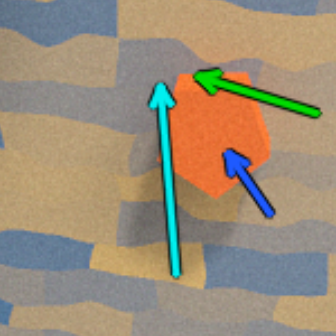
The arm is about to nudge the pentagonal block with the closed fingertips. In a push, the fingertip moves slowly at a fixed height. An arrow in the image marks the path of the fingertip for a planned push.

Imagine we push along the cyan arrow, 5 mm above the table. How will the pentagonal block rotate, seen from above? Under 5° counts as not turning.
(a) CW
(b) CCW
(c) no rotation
a
